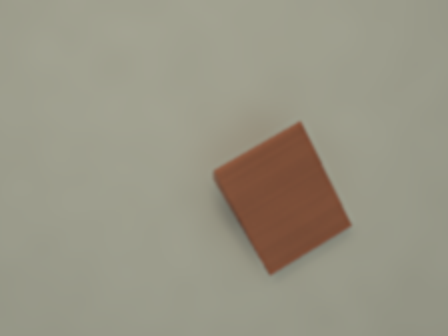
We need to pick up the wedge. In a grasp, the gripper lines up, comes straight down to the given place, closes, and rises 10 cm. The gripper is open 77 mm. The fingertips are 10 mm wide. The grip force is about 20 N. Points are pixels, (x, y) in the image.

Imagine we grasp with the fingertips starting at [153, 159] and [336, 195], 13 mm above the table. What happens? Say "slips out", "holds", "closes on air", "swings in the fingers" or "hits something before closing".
slips out
